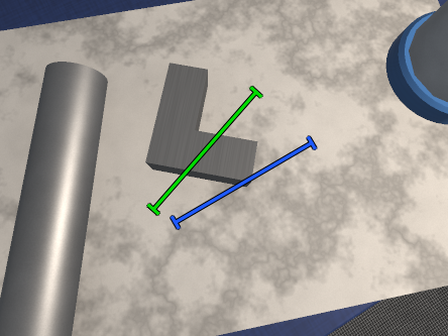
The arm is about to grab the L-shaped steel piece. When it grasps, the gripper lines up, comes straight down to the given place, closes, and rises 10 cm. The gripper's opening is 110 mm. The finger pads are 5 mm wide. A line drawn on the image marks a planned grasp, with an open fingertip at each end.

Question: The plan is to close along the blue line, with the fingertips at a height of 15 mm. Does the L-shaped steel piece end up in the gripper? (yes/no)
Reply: no
